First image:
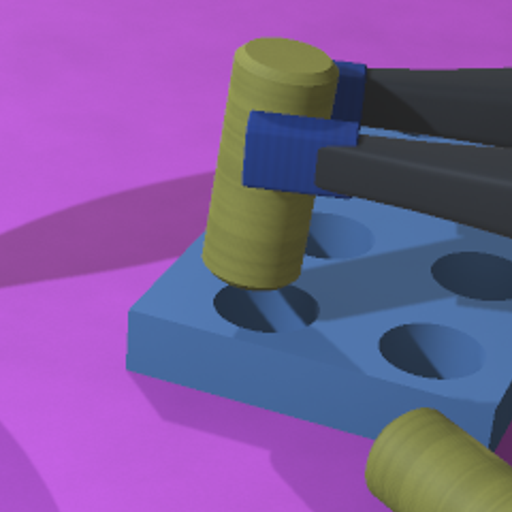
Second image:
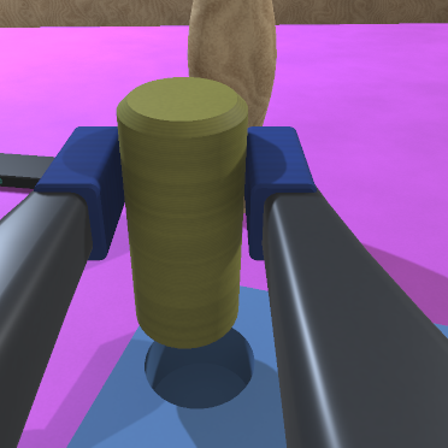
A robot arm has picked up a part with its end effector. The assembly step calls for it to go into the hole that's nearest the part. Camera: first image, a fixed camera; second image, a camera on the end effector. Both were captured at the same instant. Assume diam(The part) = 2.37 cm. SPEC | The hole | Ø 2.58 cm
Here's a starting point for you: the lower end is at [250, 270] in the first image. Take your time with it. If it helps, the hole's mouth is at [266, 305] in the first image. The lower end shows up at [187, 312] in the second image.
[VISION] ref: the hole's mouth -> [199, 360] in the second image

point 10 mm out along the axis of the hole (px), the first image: [270, 269]
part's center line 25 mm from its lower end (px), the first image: [267, 175]
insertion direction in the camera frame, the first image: [-0.11, 0.82, 0.56]
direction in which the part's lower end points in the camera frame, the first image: [-0.18, 0.82, 0.55]
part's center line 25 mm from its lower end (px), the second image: [185, 227]
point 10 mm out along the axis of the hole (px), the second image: [198, 328]
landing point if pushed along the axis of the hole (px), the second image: [189, 345]
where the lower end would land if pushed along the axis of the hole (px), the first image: [246, 309]
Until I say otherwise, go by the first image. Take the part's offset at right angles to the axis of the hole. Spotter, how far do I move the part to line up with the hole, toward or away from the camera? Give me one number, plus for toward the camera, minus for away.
-2.6 mm
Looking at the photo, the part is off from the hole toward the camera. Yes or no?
Yes
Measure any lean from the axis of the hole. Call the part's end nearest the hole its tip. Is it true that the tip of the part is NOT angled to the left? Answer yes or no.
no
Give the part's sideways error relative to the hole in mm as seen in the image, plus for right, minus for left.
-4.7 mm
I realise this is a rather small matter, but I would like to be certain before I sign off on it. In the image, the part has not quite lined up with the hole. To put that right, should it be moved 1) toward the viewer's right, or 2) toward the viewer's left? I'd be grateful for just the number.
1
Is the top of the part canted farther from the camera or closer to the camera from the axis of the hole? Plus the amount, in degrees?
0.8° farther
